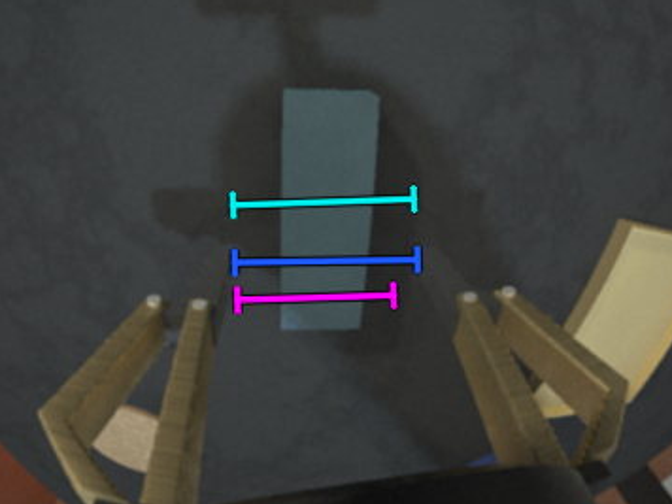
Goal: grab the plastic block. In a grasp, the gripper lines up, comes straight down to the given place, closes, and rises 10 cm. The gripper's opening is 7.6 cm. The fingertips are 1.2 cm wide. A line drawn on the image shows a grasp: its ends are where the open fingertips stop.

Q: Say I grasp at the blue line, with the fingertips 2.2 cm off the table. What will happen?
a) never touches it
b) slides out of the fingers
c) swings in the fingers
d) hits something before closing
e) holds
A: a
